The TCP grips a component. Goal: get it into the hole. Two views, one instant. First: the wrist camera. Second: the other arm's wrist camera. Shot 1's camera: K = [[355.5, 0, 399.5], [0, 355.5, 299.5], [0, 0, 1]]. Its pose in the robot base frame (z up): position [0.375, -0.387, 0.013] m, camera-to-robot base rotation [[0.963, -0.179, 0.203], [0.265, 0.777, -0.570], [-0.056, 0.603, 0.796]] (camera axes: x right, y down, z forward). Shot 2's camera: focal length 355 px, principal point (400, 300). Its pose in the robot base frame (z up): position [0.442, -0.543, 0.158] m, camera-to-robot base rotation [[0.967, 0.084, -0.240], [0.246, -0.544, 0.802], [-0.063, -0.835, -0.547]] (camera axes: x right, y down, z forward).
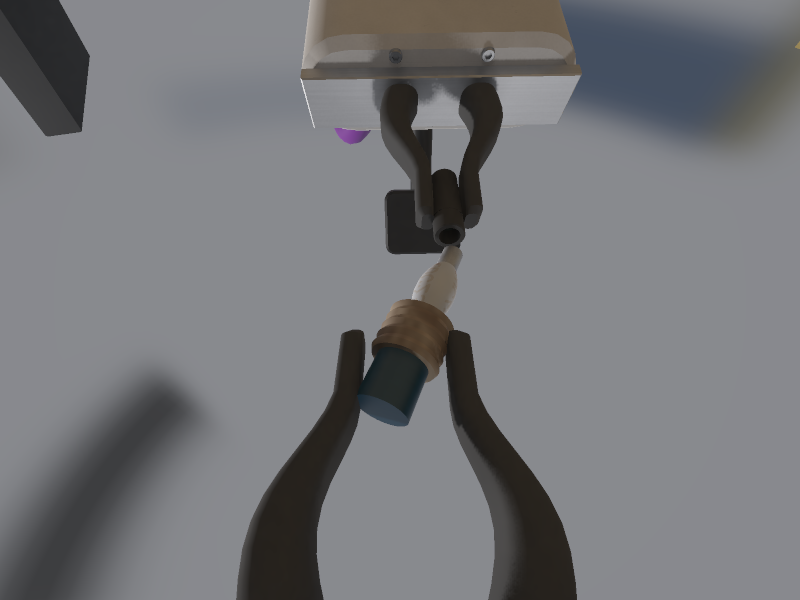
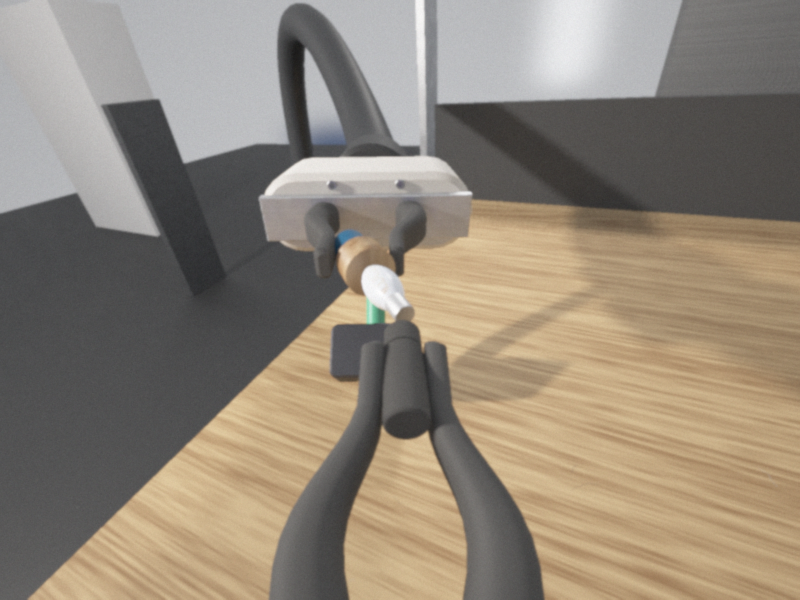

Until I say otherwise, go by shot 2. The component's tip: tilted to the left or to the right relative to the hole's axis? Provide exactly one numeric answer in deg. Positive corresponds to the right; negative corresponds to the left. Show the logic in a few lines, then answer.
Tip at (405, 315)
50 mm back along its center line: (354, 252)
If it were straight, that would be at (400, 246)
The difference has a component of 45.6 px to the left
At about 2.43 px/mm, that's 45.6 / 2.43 = 18.8 mm
Its tail end leans asin(18.8 / 50) = 22° that way, so its tip points to the right
=> 22
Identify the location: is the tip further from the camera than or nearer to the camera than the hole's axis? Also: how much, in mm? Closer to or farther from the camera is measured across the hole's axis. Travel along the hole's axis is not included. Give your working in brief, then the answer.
Tip at (405, 315), hole at (402, 333)
Gap along the axis ≈ 4.9 mm
Pushed straight in, it lands at (406, 325)
Its miss has a component of 8.2 px nearer to the camera
Scale that way ≈ 2.78 px/mm
Offset = 8.2 / 2.78 = 2.9 mm
=> 2.9 mm nearer
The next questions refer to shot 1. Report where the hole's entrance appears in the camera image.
(449, 236)
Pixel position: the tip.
(453, 253)
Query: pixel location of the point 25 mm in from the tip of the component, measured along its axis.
(427, 309)
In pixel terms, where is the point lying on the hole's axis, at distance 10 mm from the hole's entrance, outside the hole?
(452, 257)
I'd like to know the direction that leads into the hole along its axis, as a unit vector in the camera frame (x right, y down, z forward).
[0.01, -0.79, 0.61]
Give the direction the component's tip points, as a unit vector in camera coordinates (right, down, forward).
[0.38, -0.72, 0.58]
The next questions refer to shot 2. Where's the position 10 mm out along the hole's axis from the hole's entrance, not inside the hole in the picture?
(401, 314)
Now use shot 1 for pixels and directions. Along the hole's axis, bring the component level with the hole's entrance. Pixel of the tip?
(451, 242)
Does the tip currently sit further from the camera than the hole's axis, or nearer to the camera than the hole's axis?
Further
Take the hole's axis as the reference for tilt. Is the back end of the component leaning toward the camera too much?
Yes
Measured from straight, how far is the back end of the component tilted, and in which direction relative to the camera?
5°, toward the camera
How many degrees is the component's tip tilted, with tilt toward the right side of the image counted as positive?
21°
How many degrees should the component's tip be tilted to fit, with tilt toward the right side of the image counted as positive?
-21°
